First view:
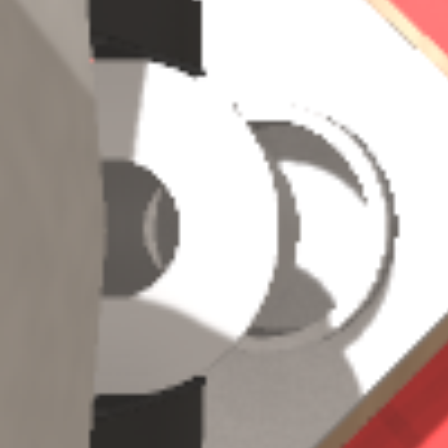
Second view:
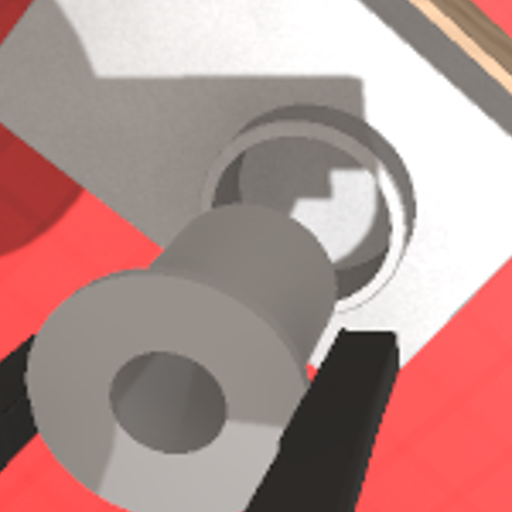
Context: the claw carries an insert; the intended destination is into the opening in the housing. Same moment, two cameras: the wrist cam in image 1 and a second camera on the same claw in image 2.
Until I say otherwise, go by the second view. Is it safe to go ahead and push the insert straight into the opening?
Yes. It's lined up and straight, so guide it straight in.
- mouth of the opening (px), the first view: (260, 228)
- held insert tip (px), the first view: (199, 228)
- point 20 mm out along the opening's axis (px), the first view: (225, 228)
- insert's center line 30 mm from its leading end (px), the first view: (119, 228)
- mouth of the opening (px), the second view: (302, 223)
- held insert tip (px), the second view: (252, 283)
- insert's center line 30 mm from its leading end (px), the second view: (175, 394)
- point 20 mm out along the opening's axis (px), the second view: (267, 274)
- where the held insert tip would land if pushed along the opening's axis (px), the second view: (301, 214)
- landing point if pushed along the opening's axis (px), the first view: (249, 228)
